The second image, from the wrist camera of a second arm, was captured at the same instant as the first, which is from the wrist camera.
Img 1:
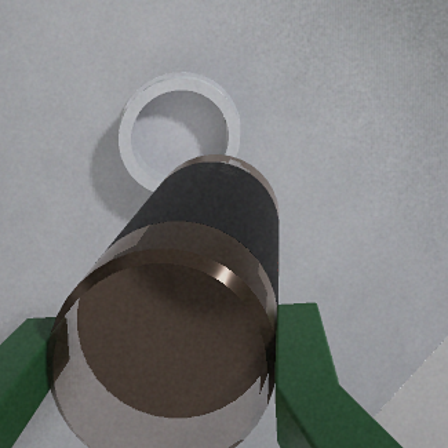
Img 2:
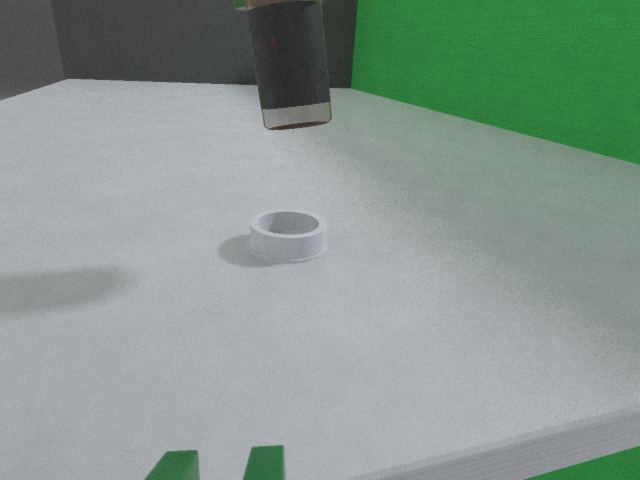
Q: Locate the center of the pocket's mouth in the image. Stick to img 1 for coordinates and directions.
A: [180, 137]

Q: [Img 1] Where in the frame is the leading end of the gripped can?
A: [216, 216]

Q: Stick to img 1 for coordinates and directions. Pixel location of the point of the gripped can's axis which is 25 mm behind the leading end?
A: [205, 244]

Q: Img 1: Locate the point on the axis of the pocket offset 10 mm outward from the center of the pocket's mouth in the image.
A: [180, 141]

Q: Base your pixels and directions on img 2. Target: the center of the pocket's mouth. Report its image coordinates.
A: [288, 222]

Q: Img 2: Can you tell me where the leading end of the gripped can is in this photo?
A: [298, 125]

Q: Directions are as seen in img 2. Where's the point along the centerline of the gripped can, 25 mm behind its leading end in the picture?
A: [293, 85]

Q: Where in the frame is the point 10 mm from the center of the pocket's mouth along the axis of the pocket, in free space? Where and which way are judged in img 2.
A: [288, 210]

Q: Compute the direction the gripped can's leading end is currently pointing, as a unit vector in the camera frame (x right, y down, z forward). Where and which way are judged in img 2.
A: [0.11, 0.93, 0.34]

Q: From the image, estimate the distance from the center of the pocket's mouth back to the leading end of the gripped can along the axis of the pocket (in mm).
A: 76 mm

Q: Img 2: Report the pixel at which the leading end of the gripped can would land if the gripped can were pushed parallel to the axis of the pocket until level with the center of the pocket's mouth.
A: [294, 232]

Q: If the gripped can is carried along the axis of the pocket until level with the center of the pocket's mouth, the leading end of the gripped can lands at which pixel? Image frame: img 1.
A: [208, 165]

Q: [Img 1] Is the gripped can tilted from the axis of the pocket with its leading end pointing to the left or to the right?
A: Right

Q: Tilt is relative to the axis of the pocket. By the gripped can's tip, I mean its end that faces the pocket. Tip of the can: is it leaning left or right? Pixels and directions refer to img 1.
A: Right.

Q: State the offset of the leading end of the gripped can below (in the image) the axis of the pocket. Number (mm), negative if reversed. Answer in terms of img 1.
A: 14

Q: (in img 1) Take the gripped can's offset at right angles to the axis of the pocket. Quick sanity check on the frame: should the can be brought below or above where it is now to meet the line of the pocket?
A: Above
